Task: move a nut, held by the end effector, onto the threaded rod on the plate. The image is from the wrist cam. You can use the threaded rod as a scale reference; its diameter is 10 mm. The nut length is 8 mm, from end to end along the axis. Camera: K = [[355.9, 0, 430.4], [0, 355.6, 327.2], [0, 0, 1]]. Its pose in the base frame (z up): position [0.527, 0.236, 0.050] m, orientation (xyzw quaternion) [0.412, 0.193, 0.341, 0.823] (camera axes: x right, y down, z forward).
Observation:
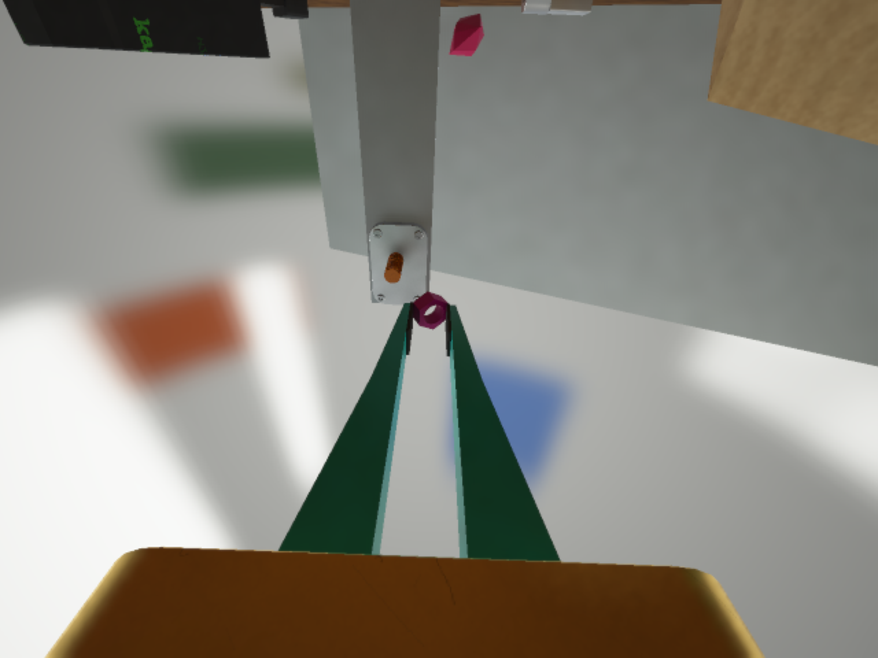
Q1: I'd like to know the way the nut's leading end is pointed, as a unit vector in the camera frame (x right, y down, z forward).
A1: [-0.44, -0.54, 0.72]
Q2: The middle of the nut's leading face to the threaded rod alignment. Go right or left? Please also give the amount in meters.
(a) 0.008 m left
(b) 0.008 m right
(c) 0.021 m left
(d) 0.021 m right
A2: c
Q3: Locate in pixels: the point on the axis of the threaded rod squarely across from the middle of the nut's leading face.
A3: (385, 304)
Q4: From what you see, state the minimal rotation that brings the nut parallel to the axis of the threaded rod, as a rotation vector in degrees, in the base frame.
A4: [0, 0, 27]
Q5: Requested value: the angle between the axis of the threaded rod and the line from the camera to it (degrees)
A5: 29 degrees
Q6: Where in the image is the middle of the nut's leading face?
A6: (426, 306)
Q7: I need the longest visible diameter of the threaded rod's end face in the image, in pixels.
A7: 16 px
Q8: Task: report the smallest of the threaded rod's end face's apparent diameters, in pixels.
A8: 14 px
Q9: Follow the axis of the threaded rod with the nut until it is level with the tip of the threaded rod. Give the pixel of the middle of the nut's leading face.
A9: (428, 277)
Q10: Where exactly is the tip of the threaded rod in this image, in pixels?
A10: (392, 276)
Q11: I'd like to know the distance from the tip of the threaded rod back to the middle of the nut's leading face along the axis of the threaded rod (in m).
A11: 0.032 m
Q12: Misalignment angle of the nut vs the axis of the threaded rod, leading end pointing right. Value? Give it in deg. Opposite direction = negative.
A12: -27
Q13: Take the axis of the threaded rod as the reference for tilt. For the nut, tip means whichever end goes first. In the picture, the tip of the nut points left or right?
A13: left
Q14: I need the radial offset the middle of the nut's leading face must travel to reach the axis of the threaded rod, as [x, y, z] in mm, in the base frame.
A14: [-14.5, -15.7, 0.2]
